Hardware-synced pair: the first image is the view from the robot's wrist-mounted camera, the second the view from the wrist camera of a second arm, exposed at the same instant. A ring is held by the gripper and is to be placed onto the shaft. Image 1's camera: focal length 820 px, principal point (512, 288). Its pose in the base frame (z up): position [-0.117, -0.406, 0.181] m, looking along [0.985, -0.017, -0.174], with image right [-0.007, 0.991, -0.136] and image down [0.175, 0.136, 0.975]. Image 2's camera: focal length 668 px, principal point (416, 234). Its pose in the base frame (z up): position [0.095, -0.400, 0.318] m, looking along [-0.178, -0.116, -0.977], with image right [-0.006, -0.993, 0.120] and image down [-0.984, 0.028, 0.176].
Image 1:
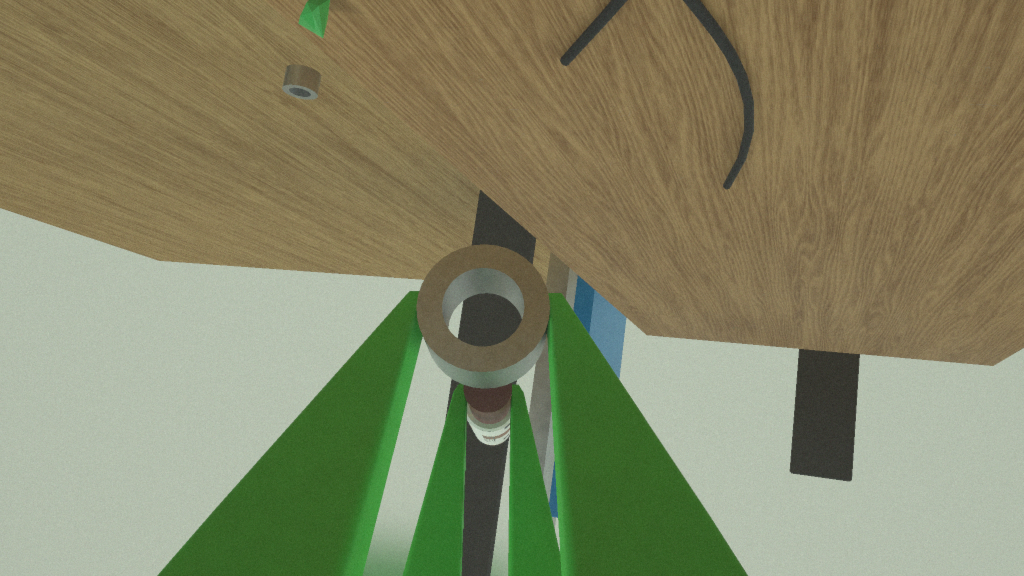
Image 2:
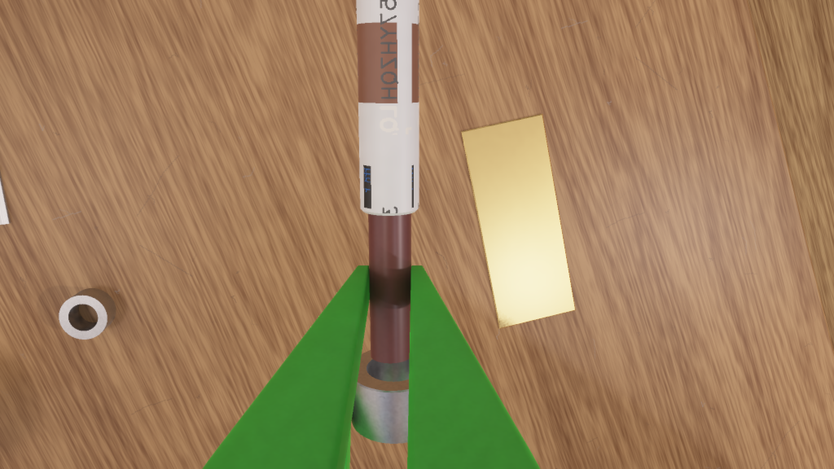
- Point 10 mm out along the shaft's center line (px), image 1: (487, 382)
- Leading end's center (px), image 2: (394, 366)
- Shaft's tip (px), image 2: (391, 354)
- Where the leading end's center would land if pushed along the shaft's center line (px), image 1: (486, 335)
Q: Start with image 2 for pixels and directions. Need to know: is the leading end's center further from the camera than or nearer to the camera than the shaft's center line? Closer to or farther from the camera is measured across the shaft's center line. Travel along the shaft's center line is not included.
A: Further
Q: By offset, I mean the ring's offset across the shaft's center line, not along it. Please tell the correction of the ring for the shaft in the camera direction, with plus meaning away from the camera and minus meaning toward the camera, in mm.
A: -10.2 mm
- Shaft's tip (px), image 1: (487, 388)
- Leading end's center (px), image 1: (485, 328)
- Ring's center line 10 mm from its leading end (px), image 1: (484, 313)
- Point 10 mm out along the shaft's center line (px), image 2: (391, 395)
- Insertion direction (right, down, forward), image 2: [0.00, -0.97, -0.23]
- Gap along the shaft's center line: 0.76 cm
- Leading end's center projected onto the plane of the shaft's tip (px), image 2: (394, 337)
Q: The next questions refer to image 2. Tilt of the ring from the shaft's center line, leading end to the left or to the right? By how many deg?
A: 1° left
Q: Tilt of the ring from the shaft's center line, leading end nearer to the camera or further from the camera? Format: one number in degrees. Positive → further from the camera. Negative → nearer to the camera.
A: -5
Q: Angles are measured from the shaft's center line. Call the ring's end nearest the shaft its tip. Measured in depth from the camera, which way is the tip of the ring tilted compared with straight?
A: Toward the camera
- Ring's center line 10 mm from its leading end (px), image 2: (395, 402)
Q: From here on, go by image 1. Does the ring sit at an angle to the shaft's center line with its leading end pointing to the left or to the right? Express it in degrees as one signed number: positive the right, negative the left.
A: 1
